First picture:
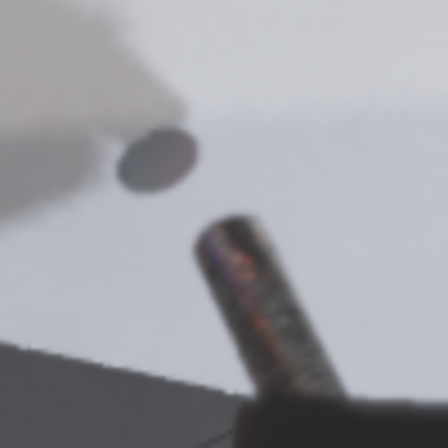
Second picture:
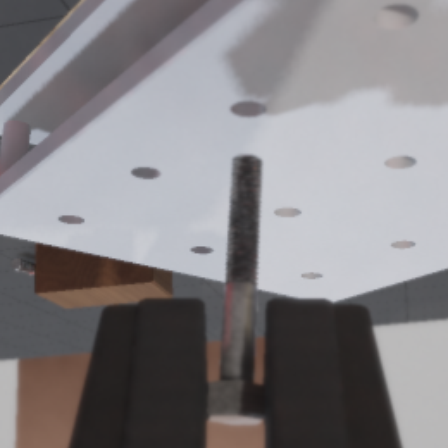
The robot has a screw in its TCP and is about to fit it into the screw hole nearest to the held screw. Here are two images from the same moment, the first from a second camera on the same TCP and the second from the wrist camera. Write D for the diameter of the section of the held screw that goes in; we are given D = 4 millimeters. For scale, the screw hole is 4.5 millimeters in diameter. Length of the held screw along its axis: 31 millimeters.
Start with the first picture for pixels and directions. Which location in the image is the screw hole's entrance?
[158, 161]
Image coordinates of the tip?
[228, 238]
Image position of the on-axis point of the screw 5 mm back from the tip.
[262, 311]
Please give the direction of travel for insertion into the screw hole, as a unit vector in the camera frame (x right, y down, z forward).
[-0.41, -0.64, 0.65]
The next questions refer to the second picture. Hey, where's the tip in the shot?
[247, 160]
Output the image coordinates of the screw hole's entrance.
[248, 109]
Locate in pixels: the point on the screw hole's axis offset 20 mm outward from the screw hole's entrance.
[245, 263]
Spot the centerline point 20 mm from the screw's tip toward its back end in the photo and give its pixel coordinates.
[239, 319]
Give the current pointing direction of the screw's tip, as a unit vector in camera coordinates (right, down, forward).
[0.05, -0.89, 0.44]
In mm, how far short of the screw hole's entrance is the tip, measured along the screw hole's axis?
6 mm
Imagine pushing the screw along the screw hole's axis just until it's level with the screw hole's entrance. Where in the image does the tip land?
[248, 114]
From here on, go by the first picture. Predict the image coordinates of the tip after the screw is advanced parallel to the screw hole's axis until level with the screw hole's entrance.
[183, 155]
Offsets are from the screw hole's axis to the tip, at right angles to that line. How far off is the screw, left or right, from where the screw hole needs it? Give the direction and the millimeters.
1 mm right
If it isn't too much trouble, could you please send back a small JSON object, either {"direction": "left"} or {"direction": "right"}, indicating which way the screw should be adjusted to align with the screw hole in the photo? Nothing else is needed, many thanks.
{"direction": "left"}
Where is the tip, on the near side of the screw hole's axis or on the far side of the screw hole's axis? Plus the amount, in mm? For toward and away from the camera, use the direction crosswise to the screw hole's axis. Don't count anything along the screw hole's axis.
0 mm
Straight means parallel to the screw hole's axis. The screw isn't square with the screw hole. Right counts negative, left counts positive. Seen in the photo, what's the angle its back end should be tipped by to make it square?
-2°
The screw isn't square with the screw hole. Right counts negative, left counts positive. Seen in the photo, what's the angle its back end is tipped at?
2°
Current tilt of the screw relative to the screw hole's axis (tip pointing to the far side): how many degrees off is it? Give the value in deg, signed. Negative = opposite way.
-1
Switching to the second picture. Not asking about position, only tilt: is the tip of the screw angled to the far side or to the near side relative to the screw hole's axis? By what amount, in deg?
Far side, 2°
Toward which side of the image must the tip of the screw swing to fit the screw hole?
Left
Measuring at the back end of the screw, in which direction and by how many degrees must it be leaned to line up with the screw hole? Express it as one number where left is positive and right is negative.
-2°
